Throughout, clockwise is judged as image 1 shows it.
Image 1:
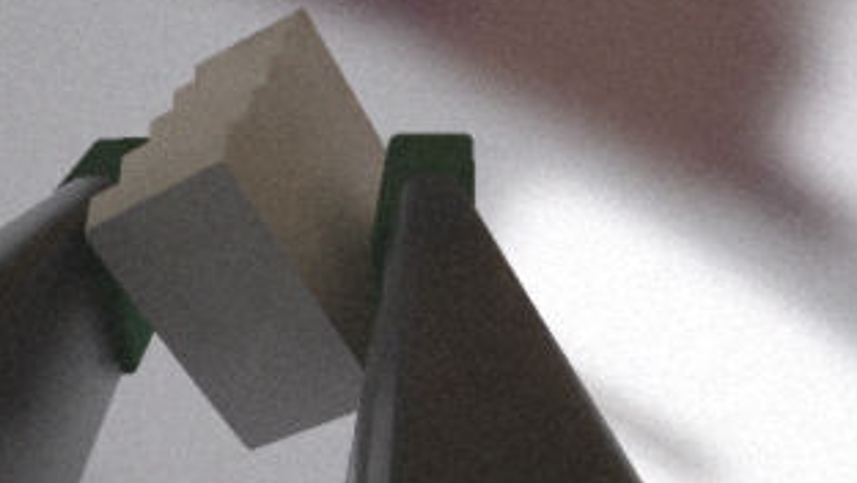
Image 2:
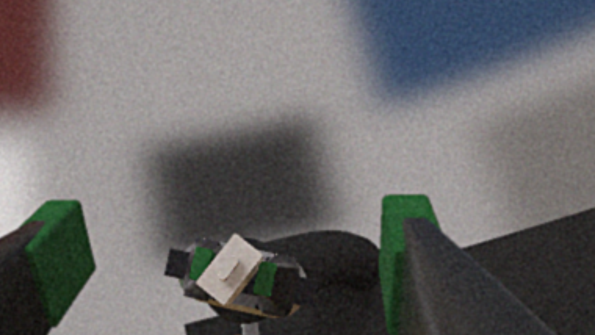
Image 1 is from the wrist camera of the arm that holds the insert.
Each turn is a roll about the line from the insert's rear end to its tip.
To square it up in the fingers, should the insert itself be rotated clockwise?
Yes
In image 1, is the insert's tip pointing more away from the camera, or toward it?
Away
